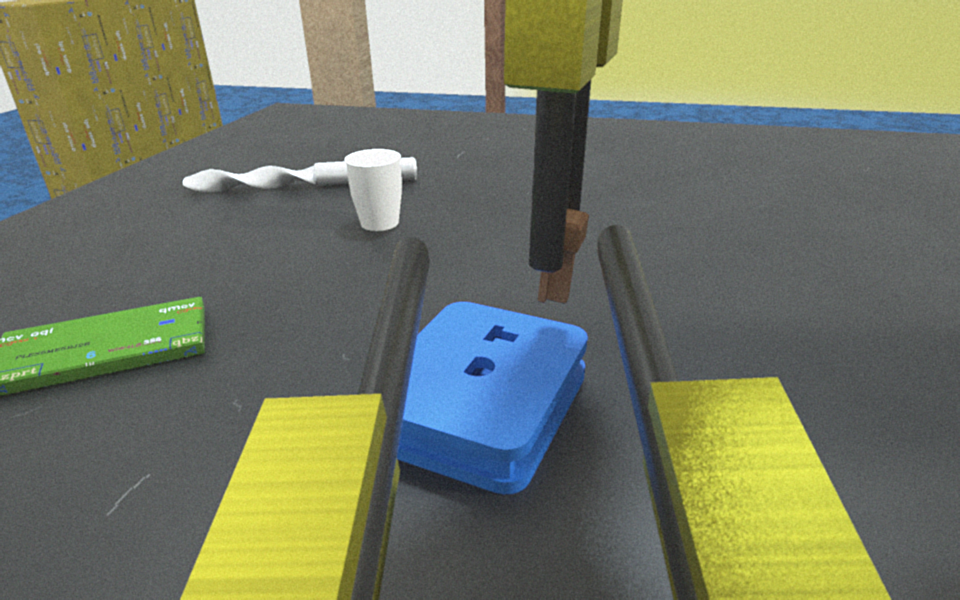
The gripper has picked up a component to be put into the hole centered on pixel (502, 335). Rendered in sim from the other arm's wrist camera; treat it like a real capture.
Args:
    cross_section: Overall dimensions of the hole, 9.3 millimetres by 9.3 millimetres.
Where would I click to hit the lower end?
[553, 299]

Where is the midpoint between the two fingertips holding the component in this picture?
[553, 253]

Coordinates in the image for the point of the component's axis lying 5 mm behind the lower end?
[555, 284]

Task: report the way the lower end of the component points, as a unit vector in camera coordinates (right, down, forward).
[-0.06, 0.86, 0.51]

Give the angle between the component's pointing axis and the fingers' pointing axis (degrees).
3

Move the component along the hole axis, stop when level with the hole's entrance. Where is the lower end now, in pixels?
[552, 331]

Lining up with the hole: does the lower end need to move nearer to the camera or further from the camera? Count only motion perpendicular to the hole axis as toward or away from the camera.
nearer

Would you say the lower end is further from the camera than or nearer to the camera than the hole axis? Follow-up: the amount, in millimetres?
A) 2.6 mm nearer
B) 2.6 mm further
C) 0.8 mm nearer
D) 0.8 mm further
B

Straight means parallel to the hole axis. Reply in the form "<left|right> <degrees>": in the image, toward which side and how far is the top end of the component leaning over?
right 4
